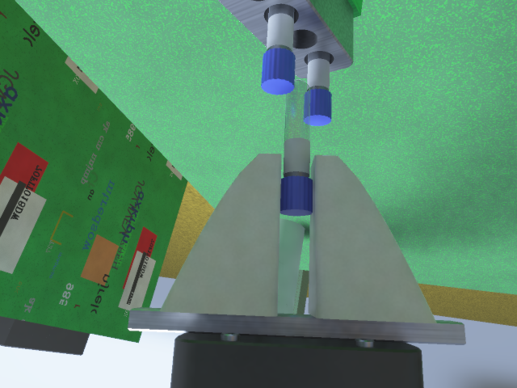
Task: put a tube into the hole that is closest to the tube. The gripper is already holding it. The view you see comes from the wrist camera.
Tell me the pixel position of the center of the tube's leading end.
[298, 81]
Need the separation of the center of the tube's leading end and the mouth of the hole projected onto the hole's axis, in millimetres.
19 mm
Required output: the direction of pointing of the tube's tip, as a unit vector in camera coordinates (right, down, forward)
[0.04, -0.97, 0.25]
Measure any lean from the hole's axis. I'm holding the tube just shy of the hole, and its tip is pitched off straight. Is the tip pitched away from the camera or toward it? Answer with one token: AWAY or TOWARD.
AWAY
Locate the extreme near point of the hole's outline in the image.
[302, 29]
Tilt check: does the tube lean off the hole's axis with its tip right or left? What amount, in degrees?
left, 1 degree
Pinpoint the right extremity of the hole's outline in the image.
[317, 39]
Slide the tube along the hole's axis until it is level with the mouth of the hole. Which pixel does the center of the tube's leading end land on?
[300, 33]
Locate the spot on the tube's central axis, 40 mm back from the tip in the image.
[296, 193]
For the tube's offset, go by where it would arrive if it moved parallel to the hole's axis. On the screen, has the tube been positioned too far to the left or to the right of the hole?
It has been positioned too far to the left.
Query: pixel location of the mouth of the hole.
[301, 39]
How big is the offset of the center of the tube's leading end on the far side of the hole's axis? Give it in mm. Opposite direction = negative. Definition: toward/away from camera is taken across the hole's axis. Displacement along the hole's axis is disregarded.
-3
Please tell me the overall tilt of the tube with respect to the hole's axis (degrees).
2 degrees
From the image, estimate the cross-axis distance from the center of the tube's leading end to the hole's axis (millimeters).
4 mm
